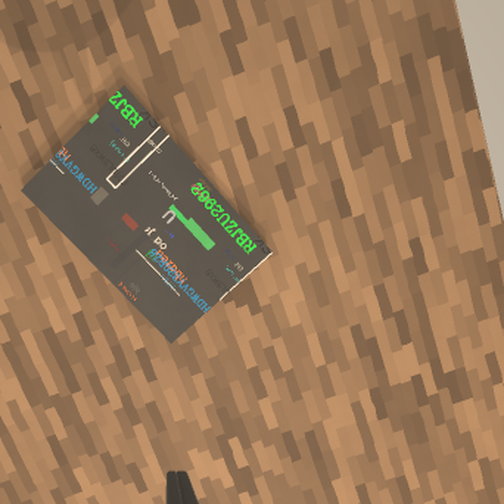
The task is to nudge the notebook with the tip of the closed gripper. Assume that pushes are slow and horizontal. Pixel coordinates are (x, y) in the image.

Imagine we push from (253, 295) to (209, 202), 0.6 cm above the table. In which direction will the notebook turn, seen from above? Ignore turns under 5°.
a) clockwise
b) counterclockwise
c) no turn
b

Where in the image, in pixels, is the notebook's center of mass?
(148, 221)

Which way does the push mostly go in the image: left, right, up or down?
up
